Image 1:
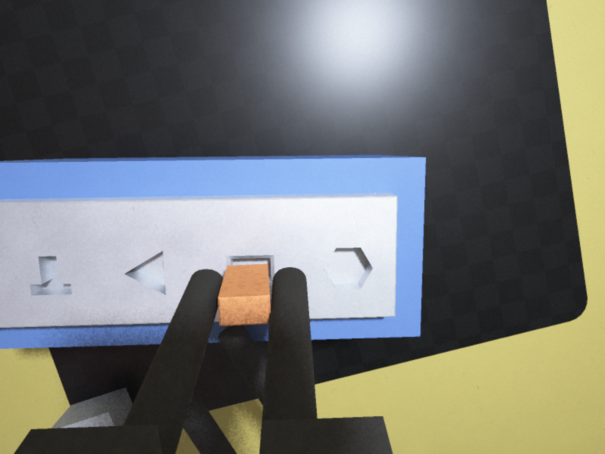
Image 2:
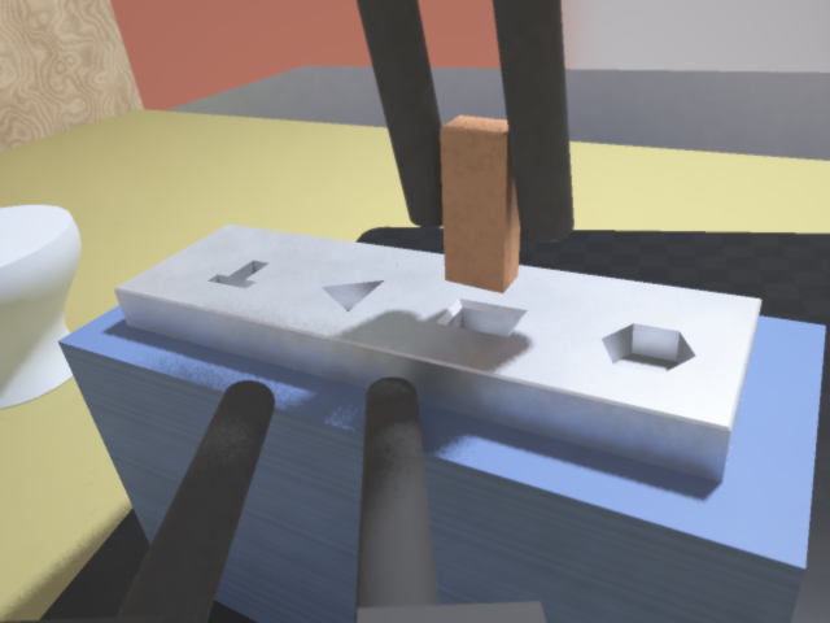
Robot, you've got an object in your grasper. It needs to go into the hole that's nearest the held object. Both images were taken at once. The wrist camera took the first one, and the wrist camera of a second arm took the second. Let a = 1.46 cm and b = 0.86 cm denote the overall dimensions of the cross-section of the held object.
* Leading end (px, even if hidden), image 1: (248, 275)
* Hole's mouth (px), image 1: (250, 271)
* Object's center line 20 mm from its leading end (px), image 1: (246, 293)
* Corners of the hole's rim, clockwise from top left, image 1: (229, 259), (270, 258), (270, 282), (230, 283)
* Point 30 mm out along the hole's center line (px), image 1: (241, 296)
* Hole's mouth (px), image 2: (482, 316)
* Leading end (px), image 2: (481, 279)
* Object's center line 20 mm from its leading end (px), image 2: (481, 199)
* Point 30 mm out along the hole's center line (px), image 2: (473, 197)
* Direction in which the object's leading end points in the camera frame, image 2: [0.05, 0.84, 0.53]
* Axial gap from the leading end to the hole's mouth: 9.4 mm
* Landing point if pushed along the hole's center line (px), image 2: (483, 314)
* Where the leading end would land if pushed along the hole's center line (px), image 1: (250, 268)
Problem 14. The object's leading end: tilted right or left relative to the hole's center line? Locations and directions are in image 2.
Left
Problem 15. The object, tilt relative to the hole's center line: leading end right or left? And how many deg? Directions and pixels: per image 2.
4° left
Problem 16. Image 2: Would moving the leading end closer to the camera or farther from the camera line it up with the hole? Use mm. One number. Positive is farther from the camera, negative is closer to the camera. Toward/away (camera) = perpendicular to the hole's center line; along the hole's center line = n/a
-0.9
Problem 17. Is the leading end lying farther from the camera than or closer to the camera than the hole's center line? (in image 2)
Farther
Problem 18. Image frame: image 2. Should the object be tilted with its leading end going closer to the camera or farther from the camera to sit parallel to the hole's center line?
Closer
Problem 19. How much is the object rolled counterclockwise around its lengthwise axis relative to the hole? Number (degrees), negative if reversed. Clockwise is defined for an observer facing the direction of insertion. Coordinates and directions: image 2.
0
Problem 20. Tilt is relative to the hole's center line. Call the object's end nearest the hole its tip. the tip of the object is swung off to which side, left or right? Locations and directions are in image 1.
left
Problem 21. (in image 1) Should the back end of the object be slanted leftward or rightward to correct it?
It should be slanted leftward.
